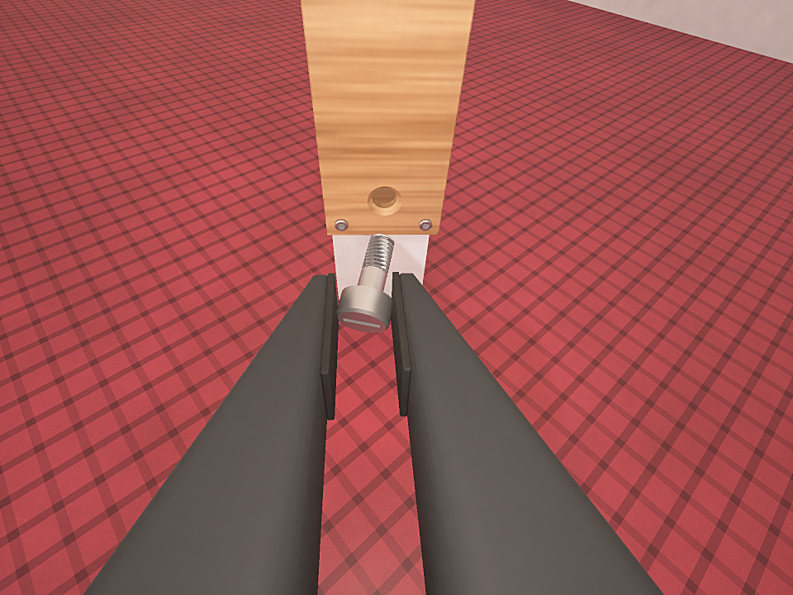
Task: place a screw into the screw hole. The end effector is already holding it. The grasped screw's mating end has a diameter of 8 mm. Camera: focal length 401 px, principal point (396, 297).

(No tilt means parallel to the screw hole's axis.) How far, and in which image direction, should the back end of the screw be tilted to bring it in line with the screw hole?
15° to the right
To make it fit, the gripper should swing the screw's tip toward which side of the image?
Left
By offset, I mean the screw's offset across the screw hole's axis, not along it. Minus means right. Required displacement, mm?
-2 mm
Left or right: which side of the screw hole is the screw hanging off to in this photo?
left
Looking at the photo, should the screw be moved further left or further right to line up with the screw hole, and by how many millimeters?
Further right, 2 mm
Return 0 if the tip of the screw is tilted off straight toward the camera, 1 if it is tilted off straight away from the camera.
0
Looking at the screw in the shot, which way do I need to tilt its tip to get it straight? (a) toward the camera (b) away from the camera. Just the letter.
b
